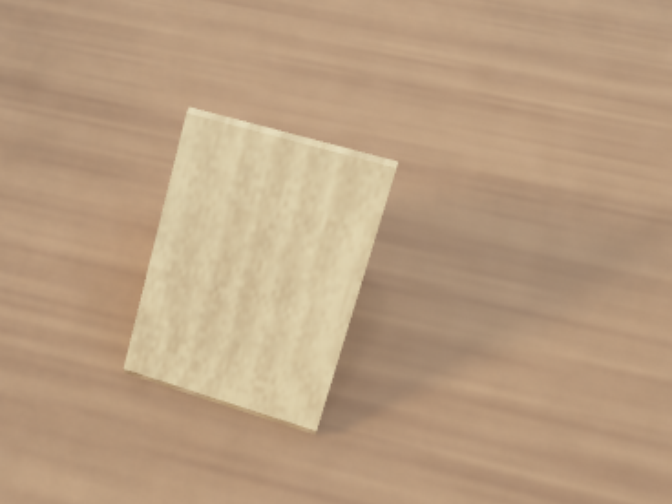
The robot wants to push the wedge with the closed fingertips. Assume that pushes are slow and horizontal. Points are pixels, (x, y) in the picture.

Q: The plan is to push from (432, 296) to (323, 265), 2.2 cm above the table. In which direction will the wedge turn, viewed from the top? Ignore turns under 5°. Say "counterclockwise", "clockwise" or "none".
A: none
